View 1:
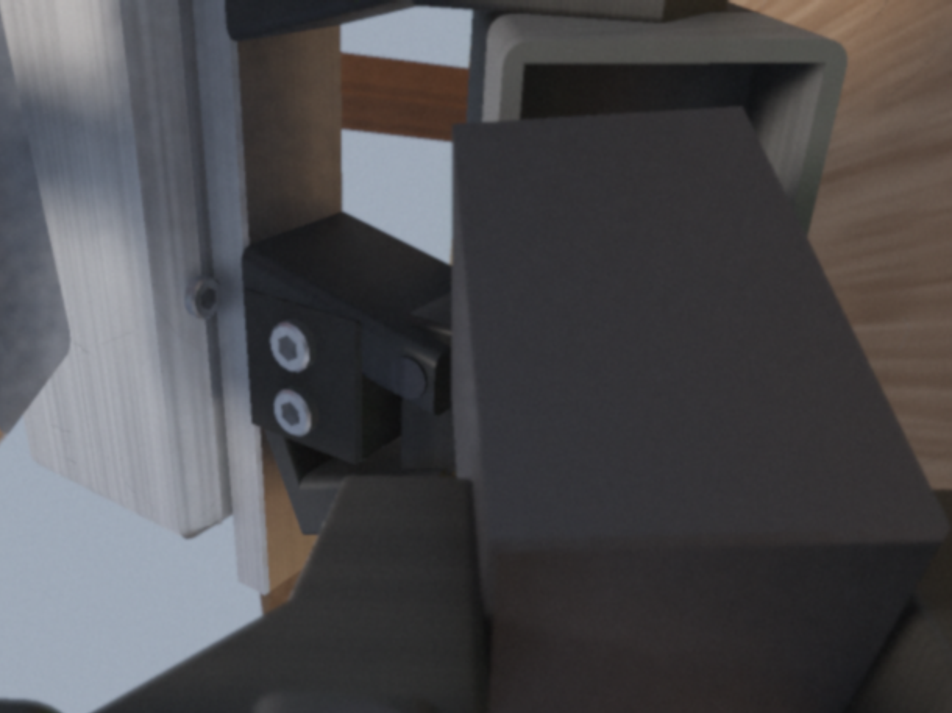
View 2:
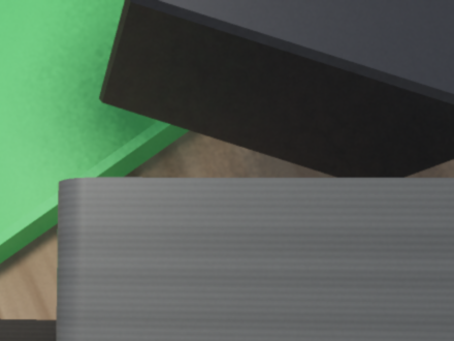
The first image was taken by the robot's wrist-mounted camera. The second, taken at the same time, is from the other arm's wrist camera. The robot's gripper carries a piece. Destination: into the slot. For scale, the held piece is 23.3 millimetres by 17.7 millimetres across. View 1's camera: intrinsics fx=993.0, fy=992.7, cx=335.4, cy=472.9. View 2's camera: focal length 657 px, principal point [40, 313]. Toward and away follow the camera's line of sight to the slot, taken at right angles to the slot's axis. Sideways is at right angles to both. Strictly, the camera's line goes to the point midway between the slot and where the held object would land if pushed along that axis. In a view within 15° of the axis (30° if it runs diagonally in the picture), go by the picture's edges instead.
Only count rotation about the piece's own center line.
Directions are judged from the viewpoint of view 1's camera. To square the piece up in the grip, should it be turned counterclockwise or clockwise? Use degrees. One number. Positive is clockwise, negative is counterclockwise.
3

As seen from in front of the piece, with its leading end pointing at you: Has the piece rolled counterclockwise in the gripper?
no

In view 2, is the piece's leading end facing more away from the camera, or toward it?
toward

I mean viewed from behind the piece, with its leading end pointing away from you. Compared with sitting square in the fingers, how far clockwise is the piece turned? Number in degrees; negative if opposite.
-3
